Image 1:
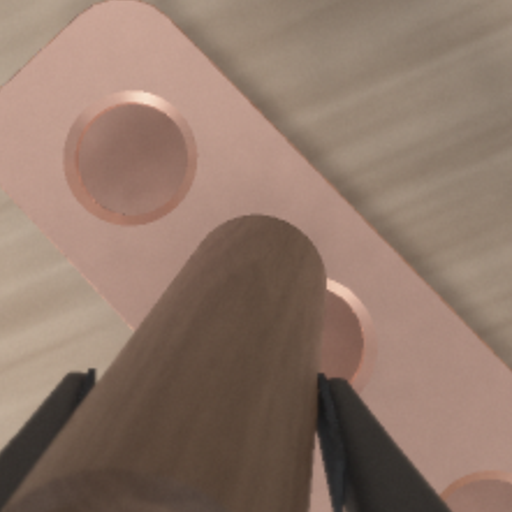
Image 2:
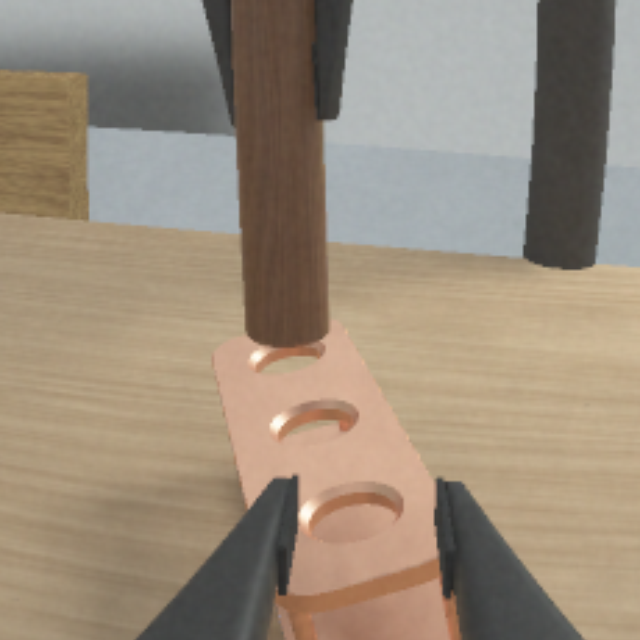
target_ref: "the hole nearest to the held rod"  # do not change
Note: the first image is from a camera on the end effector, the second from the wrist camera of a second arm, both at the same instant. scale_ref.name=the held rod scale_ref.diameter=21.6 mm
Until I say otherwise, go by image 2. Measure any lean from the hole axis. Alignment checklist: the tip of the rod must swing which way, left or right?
right
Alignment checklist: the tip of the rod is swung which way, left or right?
left
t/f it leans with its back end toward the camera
false
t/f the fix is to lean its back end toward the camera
true
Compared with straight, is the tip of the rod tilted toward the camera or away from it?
The tip is tilted 4° toward the camera.
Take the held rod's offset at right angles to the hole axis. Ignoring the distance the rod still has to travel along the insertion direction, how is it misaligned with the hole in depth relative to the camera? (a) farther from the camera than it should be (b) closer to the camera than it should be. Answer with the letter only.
b
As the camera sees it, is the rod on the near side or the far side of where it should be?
the near side
